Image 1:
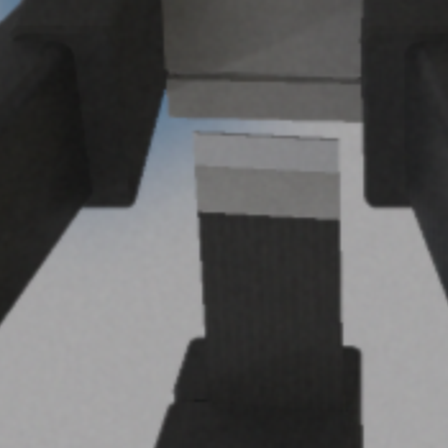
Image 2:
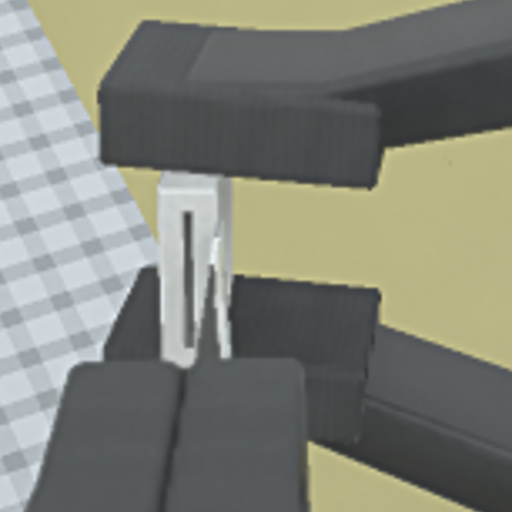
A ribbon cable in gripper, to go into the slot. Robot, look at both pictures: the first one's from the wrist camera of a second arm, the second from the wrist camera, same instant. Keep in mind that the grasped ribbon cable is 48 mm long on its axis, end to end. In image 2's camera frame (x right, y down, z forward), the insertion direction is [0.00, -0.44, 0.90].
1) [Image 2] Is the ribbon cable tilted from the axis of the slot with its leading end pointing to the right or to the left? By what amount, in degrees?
0.0 deg
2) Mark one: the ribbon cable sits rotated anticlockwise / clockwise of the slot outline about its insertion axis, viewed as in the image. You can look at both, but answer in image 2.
anticlockwise
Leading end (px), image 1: (265, 135)
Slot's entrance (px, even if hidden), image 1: (271, 105)
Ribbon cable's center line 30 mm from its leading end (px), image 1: (274, 360)
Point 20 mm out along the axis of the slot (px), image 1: (276, 256)
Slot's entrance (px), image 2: (188, 282)
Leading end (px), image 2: (223, 287)
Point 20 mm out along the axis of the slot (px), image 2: (170, 379)
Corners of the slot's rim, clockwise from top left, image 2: (182, 213), (191, 213), (195, 349), (186, 349)
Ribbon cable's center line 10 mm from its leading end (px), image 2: (217, 334)
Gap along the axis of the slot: 1.2 mm
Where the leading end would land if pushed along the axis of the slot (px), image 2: (224, 282)
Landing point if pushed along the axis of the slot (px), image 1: (265, 126)
